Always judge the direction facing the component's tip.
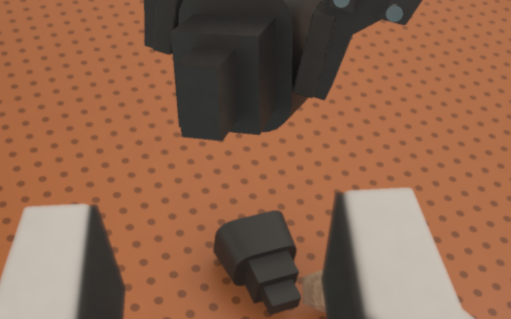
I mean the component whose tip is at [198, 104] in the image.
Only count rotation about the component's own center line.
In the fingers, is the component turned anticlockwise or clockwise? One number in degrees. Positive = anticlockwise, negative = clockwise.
13

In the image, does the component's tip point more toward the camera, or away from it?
Toward
